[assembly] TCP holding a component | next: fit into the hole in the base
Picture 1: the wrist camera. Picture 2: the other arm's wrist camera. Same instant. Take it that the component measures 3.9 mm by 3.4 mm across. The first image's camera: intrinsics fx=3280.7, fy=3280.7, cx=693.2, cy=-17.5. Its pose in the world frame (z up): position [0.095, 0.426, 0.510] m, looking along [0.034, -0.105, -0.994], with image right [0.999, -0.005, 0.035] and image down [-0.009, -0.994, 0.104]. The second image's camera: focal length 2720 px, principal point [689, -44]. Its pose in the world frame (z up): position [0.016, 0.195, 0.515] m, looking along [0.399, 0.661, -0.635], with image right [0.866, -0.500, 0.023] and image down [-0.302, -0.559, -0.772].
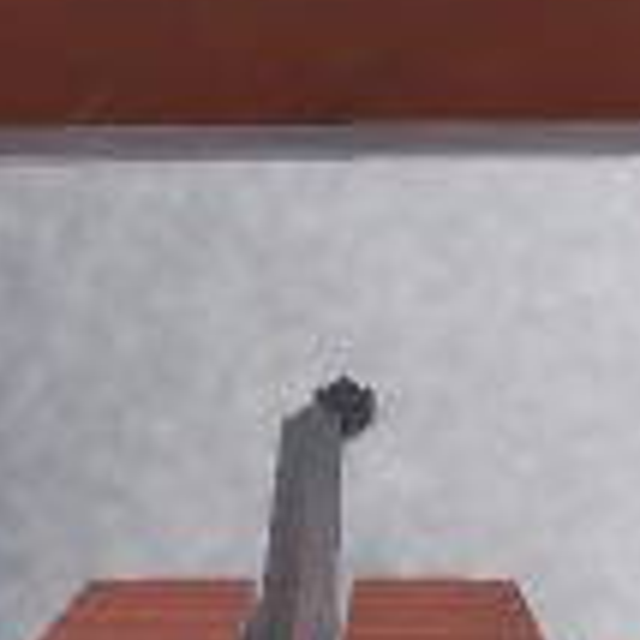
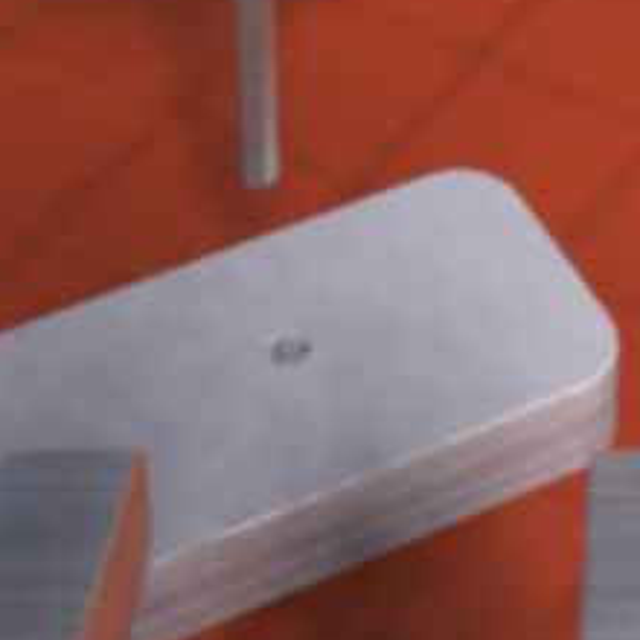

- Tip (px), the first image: [312, 436]
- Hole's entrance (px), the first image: [343, 409]
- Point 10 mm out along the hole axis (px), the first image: [331, 448]
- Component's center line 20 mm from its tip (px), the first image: [305, 530]
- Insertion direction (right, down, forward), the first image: [-0.03, -0.10, 0.99]
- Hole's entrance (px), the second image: [289, 347]
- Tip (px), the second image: [257, 177]
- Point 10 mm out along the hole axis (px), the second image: [282, 279]
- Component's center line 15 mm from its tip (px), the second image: [254, 60]
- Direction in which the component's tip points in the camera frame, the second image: [-0.08, 0.79, 0.61]
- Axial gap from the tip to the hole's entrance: 21.4 mm
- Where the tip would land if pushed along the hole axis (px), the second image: [273, 325]
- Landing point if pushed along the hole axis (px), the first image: [339, 354]

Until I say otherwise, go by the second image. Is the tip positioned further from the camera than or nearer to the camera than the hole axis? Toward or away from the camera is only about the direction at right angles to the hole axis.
Further

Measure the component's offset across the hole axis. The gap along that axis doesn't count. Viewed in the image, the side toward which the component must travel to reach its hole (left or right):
Right

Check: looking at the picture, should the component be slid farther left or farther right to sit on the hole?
Farther right

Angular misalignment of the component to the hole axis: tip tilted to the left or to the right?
Left

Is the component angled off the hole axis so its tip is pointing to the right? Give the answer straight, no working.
No

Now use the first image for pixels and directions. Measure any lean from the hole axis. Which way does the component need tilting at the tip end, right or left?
Right

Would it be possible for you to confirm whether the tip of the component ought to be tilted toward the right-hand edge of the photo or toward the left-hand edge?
It ought to be tilted toward the right-hand edge.
